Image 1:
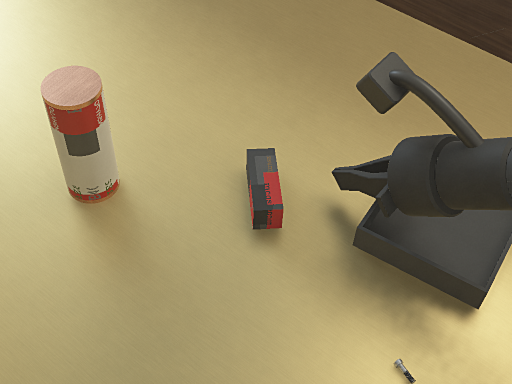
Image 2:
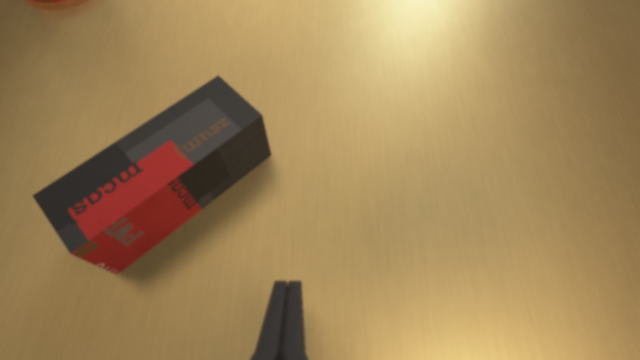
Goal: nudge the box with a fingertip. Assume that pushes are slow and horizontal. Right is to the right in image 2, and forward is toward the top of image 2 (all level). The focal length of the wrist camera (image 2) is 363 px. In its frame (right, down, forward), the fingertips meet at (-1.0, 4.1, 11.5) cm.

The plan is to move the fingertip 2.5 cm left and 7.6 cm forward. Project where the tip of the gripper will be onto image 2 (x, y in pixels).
(236, 115)

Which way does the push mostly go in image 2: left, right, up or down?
up

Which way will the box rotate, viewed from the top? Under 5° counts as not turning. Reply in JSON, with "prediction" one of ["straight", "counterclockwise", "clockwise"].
{"prediction": "counterclockwise"}
